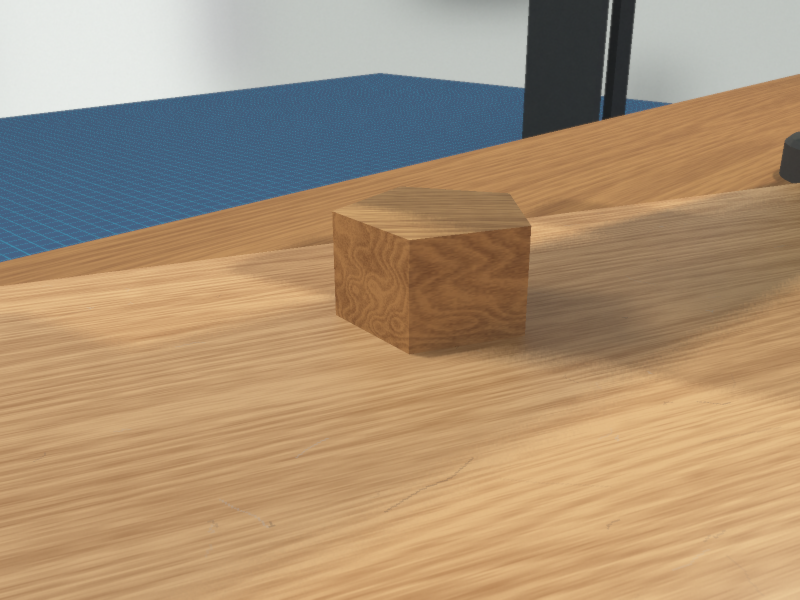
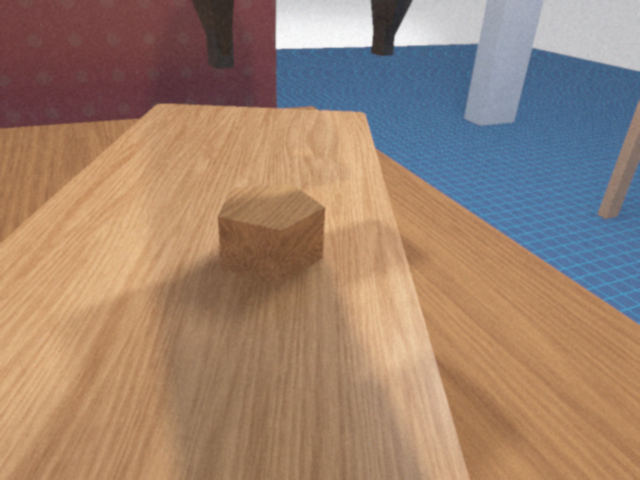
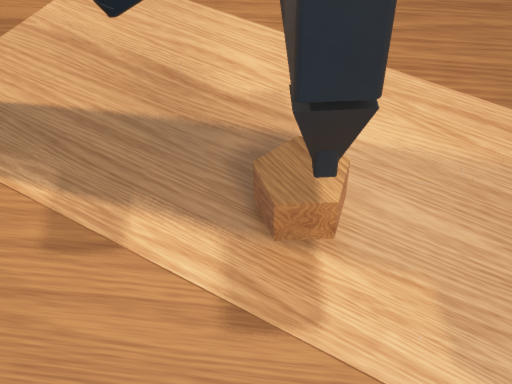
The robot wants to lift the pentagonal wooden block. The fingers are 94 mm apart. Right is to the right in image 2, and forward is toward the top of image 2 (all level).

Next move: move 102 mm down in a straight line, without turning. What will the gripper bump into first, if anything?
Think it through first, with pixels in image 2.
Path of the gripper's tip: (309, 59) to (304, 224)
Height above the table: 118 mm to 15 mm
After 82 mm, a finger hits the pentagonal wooden block at (238, 216).
Answer: The pentagonal wooden block
